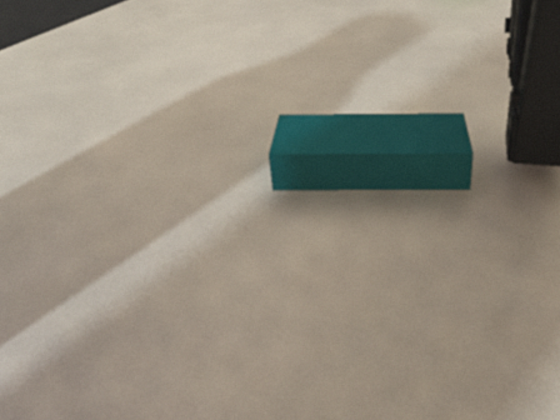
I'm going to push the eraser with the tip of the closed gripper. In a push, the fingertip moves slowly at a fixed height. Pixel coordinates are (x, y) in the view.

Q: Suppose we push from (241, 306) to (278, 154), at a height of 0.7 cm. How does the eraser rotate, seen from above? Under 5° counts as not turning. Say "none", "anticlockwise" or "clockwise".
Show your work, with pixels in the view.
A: In the view, it goes mostly up.
The center of mass is at (371, 150).
The push's line passes left of the center of mass.
Pushing up, left of the center of mass, turns it clockwise.
Answer: clockwise
